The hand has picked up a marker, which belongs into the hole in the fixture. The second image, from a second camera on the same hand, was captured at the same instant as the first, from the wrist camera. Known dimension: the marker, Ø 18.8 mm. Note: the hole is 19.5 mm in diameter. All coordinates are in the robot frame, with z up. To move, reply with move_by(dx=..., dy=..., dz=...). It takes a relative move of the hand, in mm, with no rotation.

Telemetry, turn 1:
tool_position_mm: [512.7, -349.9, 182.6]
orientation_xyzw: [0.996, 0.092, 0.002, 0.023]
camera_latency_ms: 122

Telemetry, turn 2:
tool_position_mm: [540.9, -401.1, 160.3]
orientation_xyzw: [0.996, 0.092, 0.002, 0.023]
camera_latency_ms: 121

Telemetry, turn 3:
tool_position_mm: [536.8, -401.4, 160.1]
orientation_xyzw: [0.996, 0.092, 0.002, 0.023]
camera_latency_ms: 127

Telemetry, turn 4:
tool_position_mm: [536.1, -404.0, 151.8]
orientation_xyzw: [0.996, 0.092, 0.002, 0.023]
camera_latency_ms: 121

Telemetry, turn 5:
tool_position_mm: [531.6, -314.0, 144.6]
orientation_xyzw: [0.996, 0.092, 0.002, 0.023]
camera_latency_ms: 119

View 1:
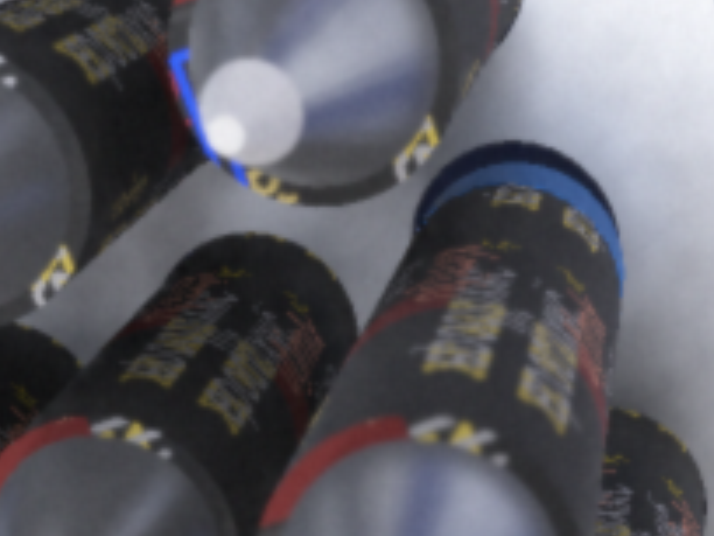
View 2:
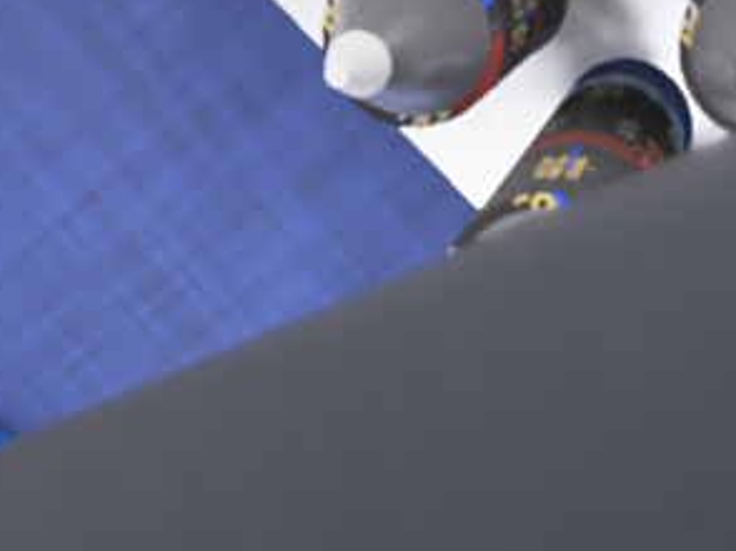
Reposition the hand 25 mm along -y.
move_by(dx=0.0, dy=-25.0, dz=0.0)
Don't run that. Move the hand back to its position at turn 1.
move_by(dx=-18.9, dy=-35.9, dz=38.0)
